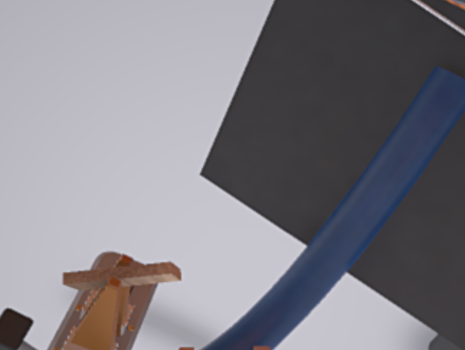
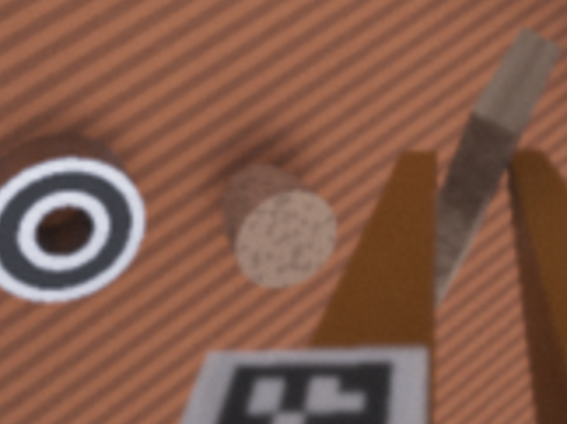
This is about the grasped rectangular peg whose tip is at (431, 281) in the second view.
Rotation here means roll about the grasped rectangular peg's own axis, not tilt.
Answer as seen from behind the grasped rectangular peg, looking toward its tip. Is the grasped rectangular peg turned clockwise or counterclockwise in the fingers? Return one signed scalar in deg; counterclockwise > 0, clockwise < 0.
-26
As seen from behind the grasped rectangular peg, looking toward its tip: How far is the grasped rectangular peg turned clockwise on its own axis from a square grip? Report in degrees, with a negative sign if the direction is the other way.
26
